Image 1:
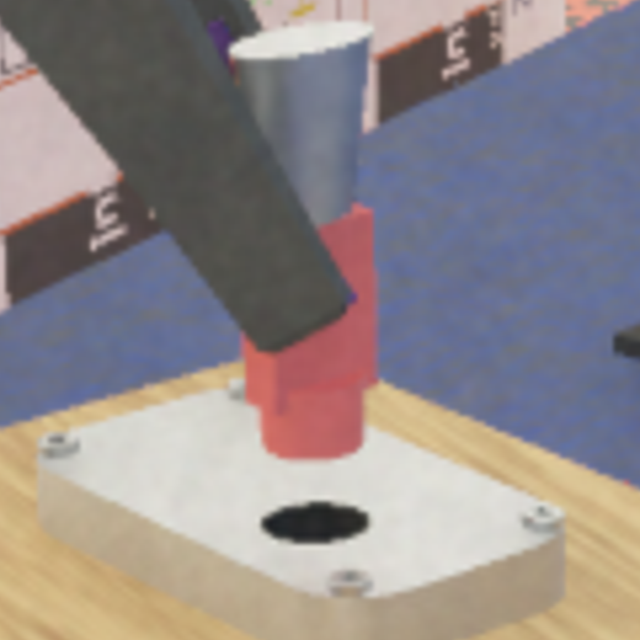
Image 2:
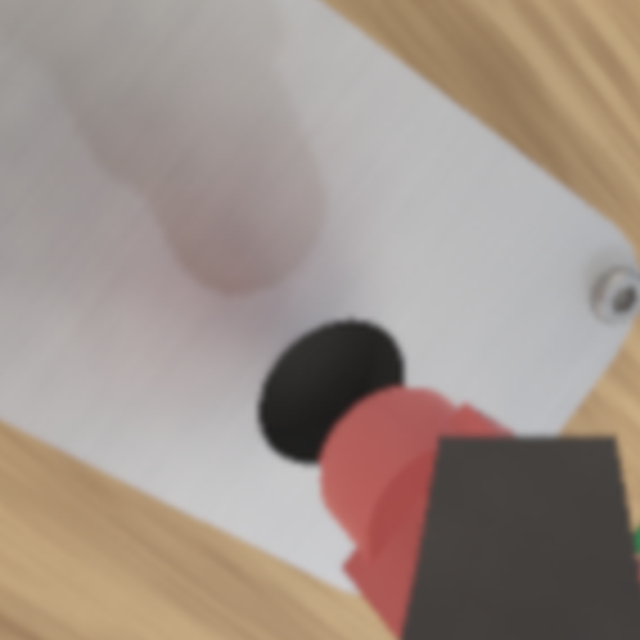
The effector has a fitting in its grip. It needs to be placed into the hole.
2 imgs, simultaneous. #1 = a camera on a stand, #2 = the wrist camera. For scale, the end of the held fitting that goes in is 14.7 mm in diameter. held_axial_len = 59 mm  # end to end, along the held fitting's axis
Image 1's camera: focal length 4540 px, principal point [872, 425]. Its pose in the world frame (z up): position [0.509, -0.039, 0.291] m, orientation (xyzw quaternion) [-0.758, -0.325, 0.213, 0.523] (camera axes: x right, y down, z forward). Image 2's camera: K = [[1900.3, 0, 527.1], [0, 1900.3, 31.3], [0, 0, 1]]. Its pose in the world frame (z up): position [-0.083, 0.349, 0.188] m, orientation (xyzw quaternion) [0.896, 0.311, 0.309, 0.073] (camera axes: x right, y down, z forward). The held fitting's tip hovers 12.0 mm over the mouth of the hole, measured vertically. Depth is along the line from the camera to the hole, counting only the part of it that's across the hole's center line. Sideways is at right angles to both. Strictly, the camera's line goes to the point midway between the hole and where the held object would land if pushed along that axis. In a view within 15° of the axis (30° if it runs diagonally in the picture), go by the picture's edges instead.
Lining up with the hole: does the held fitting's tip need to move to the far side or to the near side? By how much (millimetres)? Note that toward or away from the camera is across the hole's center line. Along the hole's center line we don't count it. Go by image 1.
0.0 mm
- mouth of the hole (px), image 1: [315, 523]
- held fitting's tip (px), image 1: [313, 443]
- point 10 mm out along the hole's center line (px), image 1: [313, 457]
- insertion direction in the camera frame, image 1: [-0.02, 0.93, 0.36]
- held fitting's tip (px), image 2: [389, 455]
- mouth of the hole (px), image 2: [333, 393]
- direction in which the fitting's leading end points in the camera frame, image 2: [-0.51, -0.32, 0.80]
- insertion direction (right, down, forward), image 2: [-0.51, -0.32, 0.80]
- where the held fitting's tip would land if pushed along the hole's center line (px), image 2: [333, 393]
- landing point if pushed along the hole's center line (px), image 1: [315, 523]

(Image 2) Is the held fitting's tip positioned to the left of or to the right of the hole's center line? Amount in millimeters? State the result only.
0.0 mm
